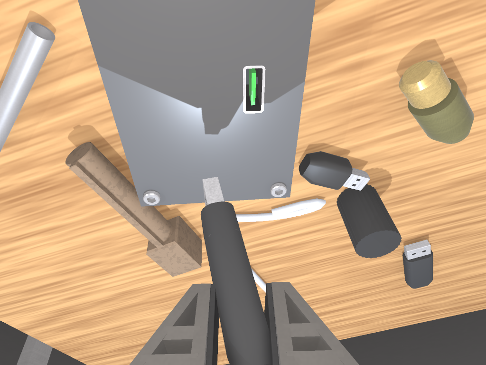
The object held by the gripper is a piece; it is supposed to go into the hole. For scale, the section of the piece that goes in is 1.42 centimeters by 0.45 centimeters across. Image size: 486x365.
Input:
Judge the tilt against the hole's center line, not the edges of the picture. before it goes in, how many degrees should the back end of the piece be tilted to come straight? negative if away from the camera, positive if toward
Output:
+5°

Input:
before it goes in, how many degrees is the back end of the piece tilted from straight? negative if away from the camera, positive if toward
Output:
-5°

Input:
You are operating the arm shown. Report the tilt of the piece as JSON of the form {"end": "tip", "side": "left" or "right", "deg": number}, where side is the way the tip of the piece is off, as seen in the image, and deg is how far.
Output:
{"end": "tip", "side": "left", "deg": 9}

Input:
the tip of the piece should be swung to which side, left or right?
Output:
right

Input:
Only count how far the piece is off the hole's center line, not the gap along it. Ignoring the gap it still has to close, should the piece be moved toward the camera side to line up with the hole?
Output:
Yes

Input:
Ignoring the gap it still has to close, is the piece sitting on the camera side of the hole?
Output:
No

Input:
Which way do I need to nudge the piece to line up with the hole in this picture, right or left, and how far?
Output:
Right, 16 mm
